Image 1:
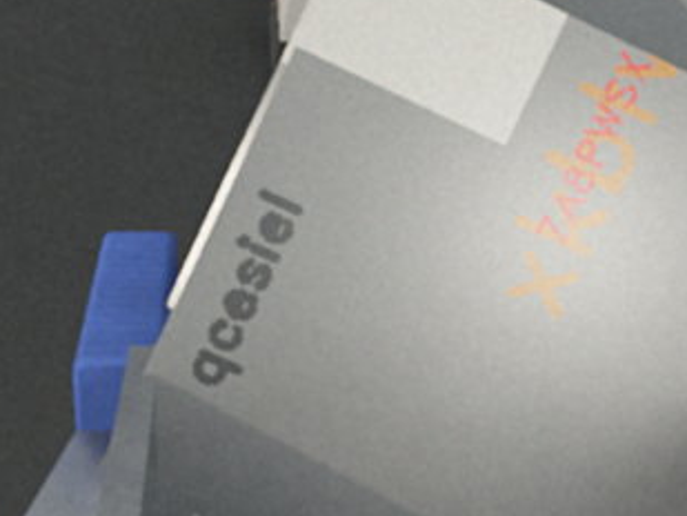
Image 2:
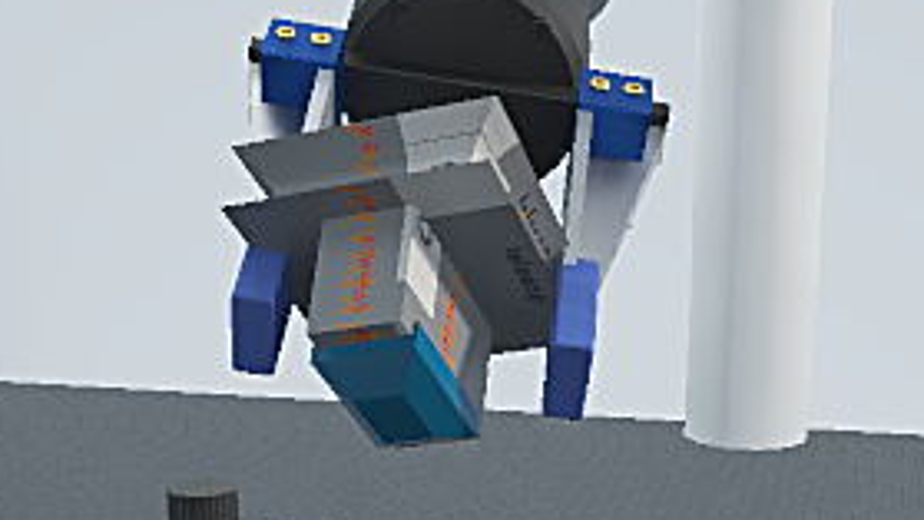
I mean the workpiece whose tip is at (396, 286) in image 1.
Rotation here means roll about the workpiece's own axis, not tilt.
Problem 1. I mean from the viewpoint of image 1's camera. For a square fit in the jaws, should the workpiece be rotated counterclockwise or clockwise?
counterclockwise

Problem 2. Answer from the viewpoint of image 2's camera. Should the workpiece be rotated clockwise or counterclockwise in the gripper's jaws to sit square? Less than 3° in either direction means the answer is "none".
clockwise

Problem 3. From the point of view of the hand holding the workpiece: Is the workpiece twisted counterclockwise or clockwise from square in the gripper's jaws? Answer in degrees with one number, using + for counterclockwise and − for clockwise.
-25

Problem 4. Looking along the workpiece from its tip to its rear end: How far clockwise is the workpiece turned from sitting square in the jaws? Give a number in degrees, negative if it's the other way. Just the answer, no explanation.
-25
